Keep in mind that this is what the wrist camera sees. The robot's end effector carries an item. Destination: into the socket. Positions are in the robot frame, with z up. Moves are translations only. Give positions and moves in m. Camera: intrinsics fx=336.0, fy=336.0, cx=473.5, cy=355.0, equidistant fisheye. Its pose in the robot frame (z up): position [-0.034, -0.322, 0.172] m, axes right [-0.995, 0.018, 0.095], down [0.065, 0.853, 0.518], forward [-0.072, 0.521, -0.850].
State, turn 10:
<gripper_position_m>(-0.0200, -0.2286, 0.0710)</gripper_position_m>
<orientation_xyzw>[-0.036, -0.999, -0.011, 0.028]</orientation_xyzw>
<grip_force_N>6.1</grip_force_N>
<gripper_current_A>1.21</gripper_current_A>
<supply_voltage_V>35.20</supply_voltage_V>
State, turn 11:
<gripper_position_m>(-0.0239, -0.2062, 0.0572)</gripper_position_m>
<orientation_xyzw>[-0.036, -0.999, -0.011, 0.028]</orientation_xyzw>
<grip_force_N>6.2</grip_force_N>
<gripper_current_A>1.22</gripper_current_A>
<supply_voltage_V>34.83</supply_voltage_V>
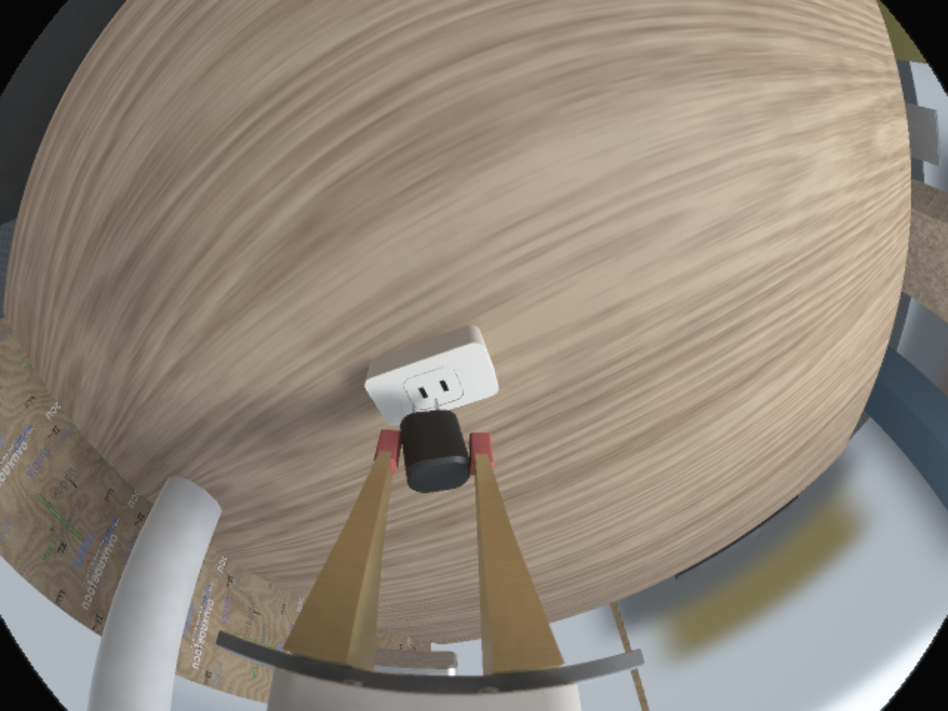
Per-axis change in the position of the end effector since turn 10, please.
(-0.0039, 0.0224, -0.0138)
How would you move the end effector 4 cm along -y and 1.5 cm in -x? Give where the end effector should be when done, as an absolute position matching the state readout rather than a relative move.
(-0.0389, -0.2462, 0.0572)
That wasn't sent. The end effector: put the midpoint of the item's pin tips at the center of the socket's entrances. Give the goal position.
(-0.0293, -0.2085, 0.0482)
